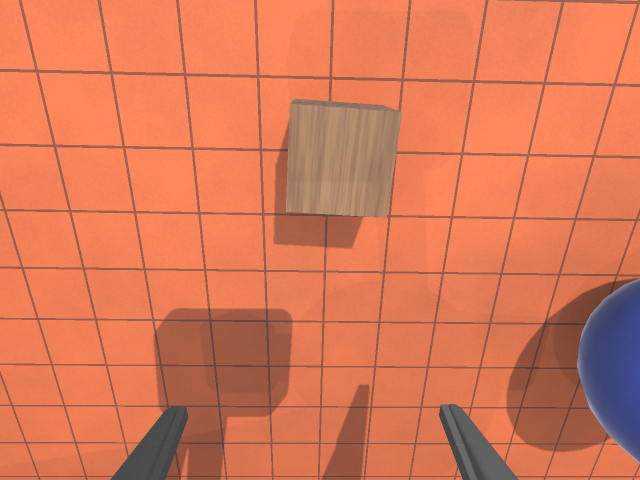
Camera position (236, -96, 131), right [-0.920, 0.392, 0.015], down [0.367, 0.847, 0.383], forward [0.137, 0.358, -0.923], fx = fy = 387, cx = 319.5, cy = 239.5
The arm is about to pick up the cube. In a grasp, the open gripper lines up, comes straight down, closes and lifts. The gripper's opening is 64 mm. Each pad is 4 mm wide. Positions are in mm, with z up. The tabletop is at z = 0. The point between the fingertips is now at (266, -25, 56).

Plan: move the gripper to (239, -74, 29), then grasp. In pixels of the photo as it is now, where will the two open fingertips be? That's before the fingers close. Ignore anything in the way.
(211, 167) and (452, 167)

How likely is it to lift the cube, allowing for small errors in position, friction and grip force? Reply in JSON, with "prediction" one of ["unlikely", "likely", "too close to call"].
{"prediction": "too close to call"}

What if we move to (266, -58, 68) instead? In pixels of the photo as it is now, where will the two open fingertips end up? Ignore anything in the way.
(81, 342) and (410, 340)

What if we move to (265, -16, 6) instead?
(242, 319) and (409, 318)

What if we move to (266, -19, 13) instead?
(231, 327) and (408, 326)

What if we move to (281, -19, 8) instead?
(200, 331) and (368, 330)
